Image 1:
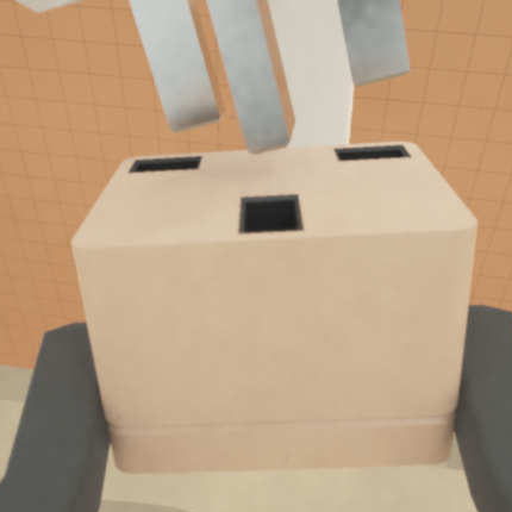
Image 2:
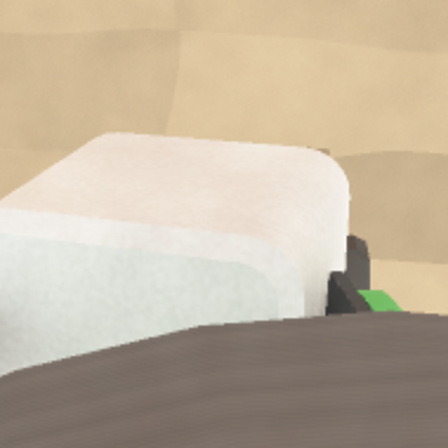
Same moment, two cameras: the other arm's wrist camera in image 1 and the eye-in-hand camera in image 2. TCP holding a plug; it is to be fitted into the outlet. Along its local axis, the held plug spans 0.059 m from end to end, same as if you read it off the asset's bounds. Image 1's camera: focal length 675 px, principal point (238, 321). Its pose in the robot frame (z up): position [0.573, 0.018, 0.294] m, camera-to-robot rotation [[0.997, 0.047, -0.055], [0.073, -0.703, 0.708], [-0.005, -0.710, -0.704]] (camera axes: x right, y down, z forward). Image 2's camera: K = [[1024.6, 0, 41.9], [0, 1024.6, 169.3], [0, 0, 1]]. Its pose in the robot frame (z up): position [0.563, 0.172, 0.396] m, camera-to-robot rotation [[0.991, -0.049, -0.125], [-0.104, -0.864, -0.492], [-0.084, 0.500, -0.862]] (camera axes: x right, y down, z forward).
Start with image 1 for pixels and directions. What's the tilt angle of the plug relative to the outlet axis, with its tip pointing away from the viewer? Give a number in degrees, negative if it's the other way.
-0.4
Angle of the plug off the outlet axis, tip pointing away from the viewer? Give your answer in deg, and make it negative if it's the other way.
-0.4
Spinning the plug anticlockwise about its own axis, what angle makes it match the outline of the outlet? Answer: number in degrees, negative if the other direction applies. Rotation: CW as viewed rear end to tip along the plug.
6.5
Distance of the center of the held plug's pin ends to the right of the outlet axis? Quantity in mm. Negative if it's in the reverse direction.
1
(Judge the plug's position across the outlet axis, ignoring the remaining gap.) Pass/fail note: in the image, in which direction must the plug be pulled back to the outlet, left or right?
Left
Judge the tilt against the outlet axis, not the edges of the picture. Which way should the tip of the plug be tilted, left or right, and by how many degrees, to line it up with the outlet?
Left, 11.8 degrees
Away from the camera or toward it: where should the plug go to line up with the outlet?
Toward it
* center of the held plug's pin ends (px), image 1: (280, 122)
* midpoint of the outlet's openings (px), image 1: (269, 185)
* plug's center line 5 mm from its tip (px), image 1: (268, 73)
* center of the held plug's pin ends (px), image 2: (233, 212)
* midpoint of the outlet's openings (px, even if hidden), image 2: (229, 268)
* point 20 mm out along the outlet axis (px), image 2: (227, 315)
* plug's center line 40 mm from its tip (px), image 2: (162, 305)
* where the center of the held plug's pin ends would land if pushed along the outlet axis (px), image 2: (233, 205)
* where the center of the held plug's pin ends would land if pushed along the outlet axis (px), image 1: (281, 155)
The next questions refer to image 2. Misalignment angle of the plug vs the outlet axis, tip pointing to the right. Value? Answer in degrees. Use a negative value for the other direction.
11.8
